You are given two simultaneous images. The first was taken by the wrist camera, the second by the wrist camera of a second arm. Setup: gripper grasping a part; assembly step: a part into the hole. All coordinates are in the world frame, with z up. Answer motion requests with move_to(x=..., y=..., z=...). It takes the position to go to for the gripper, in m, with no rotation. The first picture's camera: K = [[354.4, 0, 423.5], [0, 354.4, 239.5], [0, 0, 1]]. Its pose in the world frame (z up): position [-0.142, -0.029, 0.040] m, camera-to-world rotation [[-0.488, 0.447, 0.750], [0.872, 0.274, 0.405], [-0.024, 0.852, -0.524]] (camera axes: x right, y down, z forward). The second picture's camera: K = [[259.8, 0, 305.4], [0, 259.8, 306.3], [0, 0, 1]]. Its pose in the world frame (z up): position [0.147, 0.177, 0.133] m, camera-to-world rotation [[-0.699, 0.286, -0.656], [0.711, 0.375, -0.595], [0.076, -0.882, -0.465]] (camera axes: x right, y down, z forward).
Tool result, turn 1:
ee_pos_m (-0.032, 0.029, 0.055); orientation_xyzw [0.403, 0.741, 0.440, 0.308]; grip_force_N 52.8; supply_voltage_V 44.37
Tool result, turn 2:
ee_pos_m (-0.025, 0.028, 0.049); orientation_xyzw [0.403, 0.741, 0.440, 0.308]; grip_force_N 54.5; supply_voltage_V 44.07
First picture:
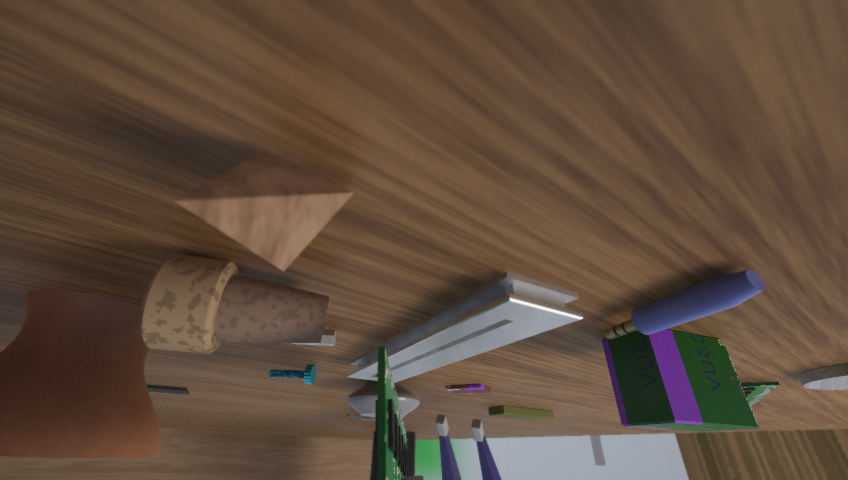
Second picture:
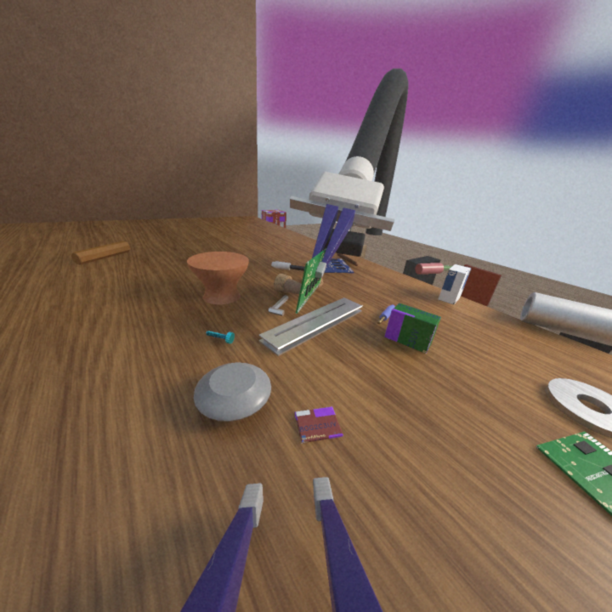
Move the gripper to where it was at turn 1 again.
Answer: move_to(x=-0.032, y=0.029, z=0.055)

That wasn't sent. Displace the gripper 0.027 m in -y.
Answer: move_to(x=-0.025, y=0.001, z=0.049)
